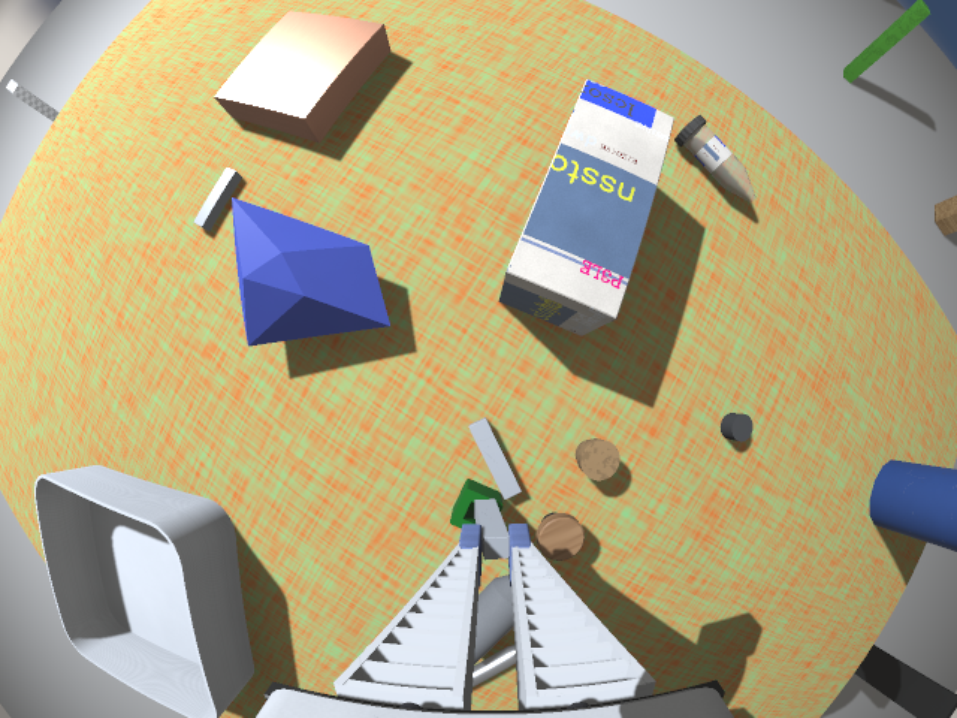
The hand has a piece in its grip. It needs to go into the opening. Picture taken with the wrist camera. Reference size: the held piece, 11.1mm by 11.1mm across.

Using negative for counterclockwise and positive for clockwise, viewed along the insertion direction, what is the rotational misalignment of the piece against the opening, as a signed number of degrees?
-25°

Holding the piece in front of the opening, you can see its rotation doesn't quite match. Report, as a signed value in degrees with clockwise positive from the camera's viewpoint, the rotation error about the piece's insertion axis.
-25 degrees

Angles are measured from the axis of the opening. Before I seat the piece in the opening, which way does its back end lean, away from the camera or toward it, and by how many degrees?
Away from the camera, by 5 degrees.

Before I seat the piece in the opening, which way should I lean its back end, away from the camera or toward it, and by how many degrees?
Toward the camera, by 5 degrees.

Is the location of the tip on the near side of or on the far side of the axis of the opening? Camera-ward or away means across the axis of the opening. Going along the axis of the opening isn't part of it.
near side

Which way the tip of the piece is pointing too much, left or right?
It points too much to the left.

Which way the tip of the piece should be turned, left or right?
It should be turned to the right.

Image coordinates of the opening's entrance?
(476, 514)

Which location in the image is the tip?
(484, 508)

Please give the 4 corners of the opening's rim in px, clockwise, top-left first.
(471, 501), (490, 509), (481, 526), (462, 518)

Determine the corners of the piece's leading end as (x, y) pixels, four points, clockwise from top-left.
(474, 499), (495, 498), (495, 517), (474, 518)

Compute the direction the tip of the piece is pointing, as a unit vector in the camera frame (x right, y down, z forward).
[-0.09, -0.01, 1.00]

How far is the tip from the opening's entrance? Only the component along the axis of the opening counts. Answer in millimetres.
Can't tell exactly from this far: probably 0 to 7 mm. A closer look would help.

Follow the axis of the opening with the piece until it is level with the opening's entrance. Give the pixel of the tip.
(484, 506)

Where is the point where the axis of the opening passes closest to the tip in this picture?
(476, 516)
